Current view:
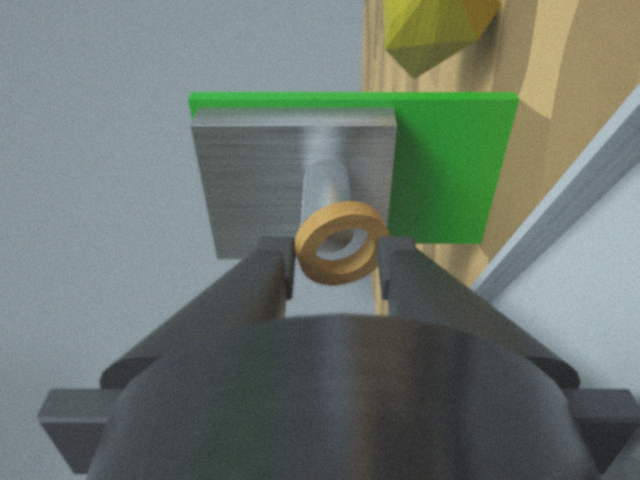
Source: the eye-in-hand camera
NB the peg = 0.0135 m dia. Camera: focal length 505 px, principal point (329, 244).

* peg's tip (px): (326, 232)
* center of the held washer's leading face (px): (339, 237)
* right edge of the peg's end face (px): (353, 232)
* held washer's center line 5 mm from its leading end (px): (345, 251)
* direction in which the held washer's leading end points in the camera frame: [-0.27, -0.65, 0.71]
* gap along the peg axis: 4.1 mm
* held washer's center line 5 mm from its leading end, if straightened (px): (339, 251)
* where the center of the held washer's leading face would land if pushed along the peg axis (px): (339, 227)
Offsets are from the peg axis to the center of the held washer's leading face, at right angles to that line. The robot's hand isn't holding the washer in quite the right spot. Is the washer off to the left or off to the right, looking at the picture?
It's off to the right.
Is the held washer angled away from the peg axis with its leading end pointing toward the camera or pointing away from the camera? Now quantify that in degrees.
2° toward
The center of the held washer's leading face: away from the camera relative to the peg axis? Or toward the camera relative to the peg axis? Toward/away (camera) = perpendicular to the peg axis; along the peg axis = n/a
toward
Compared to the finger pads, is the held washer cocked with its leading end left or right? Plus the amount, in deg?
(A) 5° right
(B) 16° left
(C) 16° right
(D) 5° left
B
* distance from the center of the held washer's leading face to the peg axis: 3.6 mm
